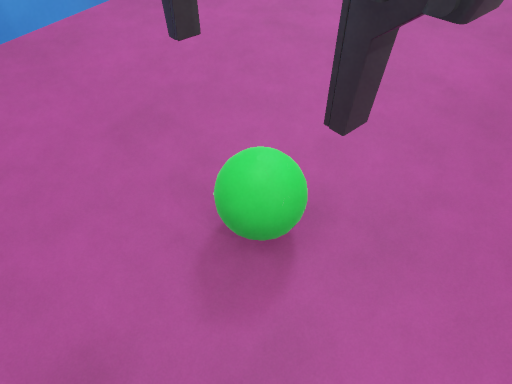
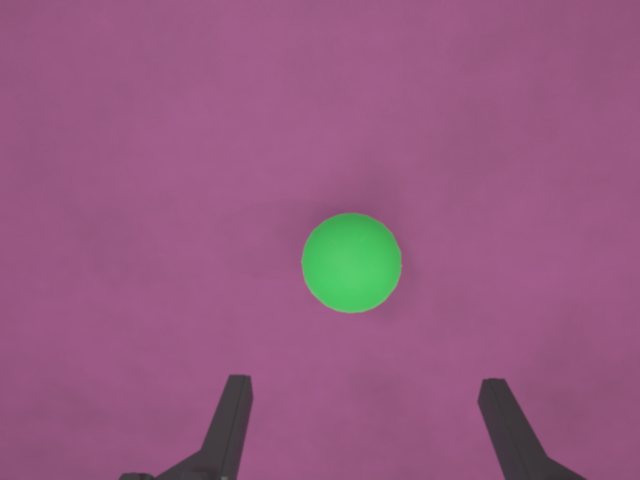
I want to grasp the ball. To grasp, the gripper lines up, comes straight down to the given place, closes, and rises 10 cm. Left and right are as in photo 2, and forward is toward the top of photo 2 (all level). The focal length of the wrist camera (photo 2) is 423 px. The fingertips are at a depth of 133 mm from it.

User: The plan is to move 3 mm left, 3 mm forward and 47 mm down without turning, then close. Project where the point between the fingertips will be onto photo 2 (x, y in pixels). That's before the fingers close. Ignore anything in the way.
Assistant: [350, 290]

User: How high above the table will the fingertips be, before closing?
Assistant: 37 mm

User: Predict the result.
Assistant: It slips out of the fingers as they lift.
